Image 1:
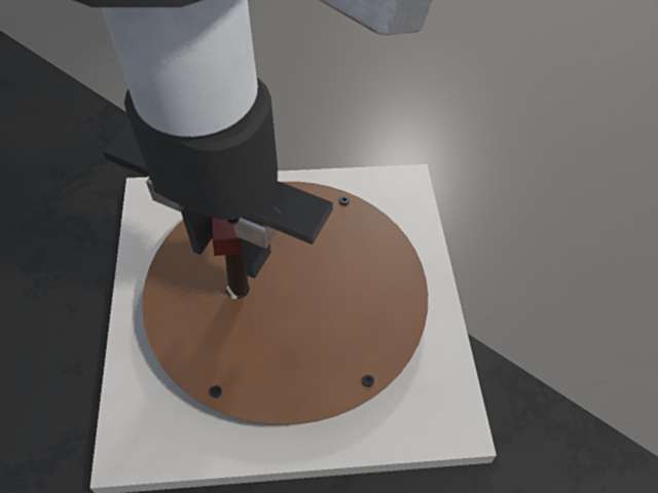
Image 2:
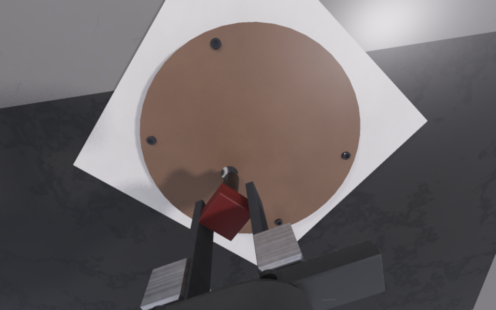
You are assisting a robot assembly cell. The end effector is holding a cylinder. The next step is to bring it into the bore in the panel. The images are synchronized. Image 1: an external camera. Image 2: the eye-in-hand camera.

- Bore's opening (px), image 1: [237, 288]
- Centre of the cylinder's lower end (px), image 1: [238, 290]
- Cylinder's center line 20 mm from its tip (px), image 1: [236, 266]
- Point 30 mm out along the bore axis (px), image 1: [232, 256]
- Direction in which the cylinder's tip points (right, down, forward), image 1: [-0.05, 0.65, 0.75]
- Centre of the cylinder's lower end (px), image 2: [232, 175]
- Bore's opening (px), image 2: [229, 174]
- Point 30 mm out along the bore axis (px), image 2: [228, 197]
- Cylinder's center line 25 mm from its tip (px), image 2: [229, 192]
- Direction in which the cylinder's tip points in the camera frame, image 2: [-0.01, -0.30, 0.95]
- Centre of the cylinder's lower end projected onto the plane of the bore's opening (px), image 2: [232, 174]
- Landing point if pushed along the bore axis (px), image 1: [238, 292]
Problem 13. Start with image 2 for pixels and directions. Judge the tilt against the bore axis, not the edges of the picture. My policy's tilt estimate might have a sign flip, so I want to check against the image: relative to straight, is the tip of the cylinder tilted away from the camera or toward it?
The tip is tilted away from the camera.
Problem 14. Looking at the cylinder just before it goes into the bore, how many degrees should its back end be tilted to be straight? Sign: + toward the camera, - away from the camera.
-4°
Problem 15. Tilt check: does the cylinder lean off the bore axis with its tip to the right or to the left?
Right
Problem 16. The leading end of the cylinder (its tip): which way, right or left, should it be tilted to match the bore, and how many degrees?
Left, 3°
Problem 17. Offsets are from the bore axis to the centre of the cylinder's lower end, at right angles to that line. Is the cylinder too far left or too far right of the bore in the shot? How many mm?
Right, 2 mm
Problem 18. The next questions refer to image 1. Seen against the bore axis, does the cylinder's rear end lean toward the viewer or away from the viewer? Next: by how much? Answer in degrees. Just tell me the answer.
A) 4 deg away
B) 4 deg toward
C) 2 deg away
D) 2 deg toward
A
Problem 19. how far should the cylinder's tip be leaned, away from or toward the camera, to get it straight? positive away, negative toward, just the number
+4°
